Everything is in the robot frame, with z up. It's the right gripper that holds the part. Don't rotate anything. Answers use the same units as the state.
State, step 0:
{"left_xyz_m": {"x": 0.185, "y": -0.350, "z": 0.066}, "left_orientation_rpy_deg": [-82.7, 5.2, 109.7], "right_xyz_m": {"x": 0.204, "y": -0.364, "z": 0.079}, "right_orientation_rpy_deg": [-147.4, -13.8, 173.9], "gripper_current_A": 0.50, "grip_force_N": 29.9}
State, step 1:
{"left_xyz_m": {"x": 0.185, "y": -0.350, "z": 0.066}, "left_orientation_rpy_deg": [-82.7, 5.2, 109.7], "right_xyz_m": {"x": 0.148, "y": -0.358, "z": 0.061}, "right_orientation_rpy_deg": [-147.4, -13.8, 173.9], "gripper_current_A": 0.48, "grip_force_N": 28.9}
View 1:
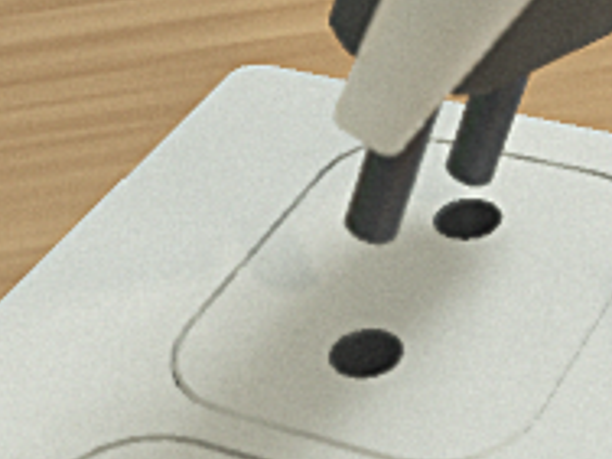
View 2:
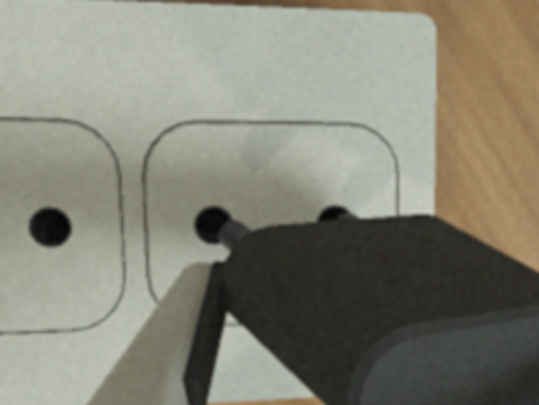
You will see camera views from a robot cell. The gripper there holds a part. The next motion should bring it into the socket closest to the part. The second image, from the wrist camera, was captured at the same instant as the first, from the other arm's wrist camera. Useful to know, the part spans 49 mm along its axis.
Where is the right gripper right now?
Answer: {"x": 0.148, "y": -0.358, "z": 0.061}
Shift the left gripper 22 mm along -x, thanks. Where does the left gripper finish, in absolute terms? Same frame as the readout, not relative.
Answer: {"x": 0.163, "y": -0.350, "z": 0.066}
